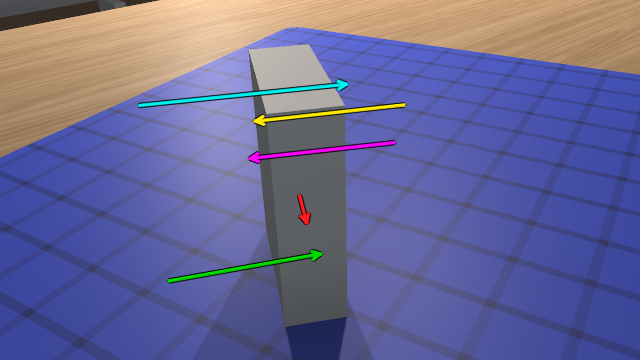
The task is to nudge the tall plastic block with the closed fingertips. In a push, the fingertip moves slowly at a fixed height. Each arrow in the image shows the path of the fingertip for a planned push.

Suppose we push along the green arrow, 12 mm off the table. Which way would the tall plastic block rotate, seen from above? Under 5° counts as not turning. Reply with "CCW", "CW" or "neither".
CCW
